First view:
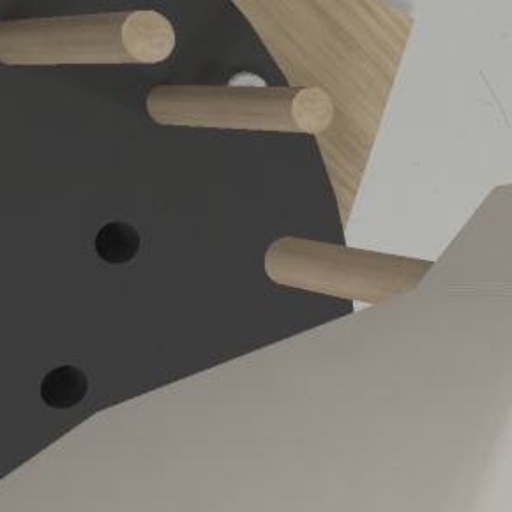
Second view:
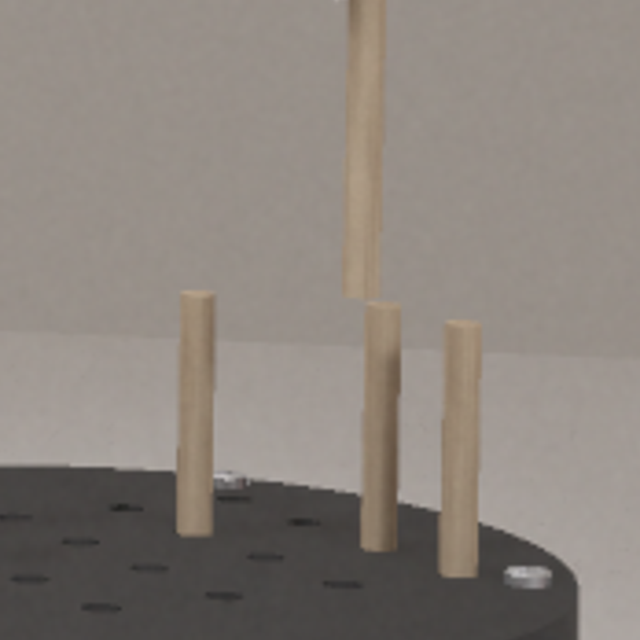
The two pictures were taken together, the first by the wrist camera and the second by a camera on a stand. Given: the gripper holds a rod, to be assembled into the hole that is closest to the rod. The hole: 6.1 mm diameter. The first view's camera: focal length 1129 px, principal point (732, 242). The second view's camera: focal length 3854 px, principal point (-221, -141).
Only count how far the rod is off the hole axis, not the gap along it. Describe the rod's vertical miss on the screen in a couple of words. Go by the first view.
Too far up
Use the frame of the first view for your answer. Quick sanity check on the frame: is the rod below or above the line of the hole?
Above
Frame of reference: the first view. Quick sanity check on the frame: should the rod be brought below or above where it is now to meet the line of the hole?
Below
